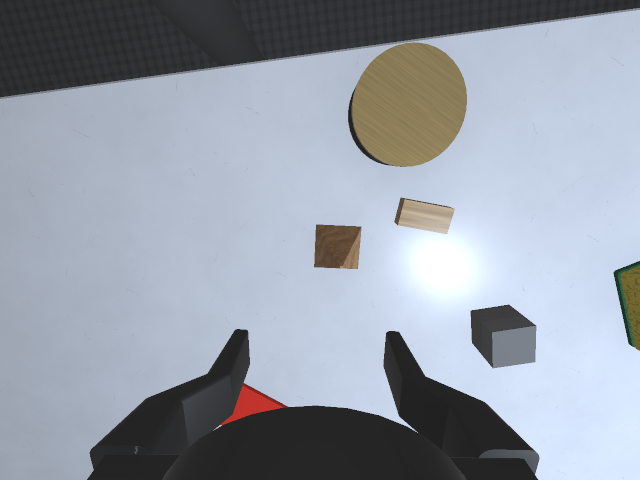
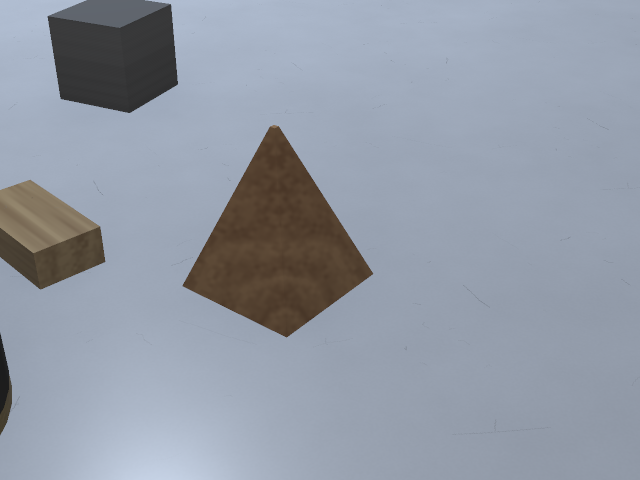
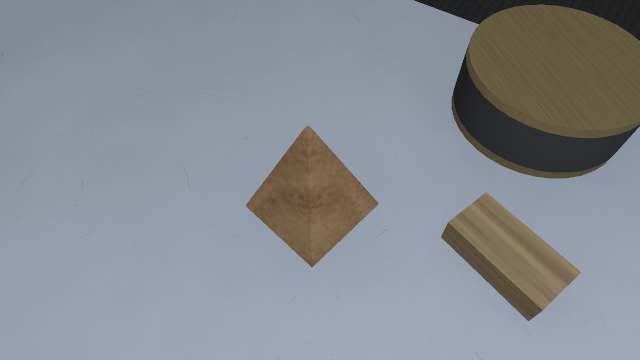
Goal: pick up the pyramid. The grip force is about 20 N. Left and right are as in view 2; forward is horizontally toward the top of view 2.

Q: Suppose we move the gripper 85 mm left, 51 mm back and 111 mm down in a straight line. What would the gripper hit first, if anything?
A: Nothing
